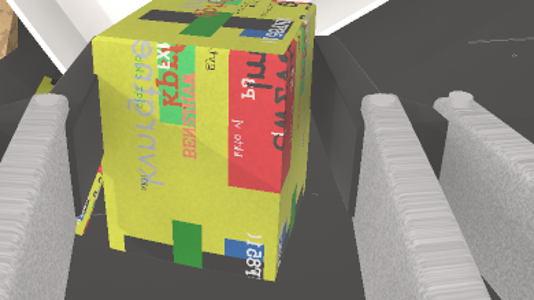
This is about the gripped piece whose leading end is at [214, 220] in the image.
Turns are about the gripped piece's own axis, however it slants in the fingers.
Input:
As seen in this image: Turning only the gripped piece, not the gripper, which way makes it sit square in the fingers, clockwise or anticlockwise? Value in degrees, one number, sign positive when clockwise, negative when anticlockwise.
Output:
-17
